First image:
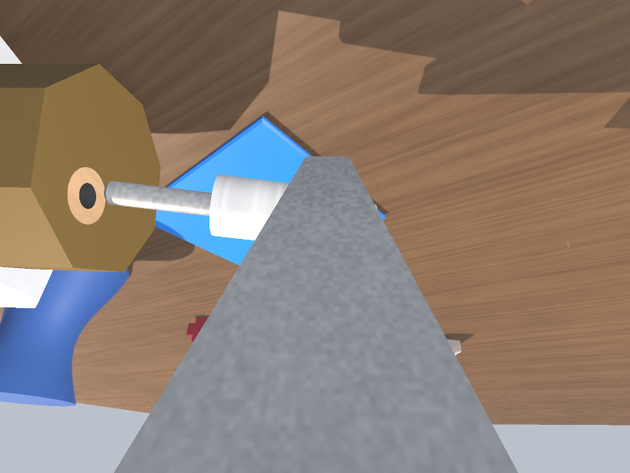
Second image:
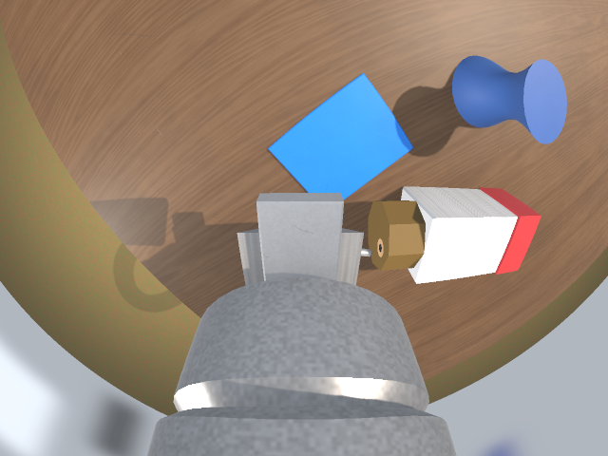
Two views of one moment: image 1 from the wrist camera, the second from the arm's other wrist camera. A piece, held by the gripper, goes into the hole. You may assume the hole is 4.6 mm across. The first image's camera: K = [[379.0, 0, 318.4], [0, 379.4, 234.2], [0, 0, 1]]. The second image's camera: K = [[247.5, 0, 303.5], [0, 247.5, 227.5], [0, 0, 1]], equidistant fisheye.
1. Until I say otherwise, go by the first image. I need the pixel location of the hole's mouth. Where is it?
[87, 195]
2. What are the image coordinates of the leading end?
[108, 192]
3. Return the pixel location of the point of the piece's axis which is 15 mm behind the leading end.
[198, 203]
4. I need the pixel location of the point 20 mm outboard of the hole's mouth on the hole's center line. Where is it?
[199, 198]
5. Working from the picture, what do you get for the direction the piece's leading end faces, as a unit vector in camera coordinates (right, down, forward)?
[-0.99, -0.11, -0.09]
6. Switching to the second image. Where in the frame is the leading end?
[370, 253]
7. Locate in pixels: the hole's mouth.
[380, 247]
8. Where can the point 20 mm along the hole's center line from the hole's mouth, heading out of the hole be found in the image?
[343, 249]
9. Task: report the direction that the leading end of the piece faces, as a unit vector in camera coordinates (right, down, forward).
[0.99, 0.12, 0.11]
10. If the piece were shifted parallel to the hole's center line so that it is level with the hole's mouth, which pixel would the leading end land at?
[380, 252]
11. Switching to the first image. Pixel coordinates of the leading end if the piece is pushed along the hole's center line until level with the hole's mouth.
[77, 191]
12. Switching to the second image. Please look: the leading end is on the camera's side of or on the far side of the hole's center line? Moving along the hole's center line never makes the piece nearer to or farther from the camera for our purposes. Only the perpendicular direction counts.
far side
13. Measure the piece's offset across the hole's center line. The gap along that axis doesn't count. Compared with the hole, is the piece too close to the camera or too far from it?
Too far
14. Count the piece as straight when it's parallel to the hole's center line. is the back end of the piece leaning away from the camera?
no
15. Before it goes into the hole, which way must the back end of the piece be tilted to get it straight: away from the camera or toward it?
The back end must be tilted 6° away from the camera.
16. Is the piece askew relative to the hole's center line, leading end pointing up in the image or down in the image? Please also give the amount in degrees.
8 degrees down
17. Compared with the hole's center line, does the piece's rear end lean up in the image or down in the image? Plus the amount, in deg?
8 degrees up
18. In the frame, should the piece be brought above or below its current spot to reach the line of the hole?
Above
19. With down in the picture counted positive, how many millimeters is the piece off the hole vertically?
2.5 mm
